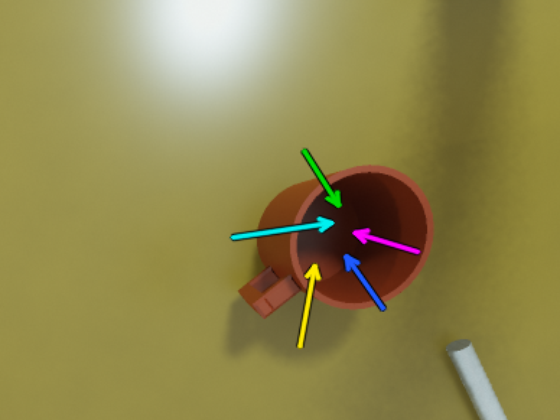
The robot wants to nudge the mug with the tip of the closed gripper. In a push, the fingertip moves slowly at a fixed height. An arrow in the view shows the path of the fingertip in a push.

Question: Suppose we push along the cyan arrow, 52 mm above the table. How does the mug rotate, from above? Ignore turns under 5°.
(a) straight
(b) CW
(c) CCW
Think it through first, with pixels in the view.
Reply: The push goes from (233, 237) to (331, 223).
In the view, it goes mostly right.
The center of mass is at (319, 243). Projected to the push's height, it's at (327, 244).
The push's line passes above the center of mass.
Pushing right, above the center of mass, turns it clockwise.
Answer: b
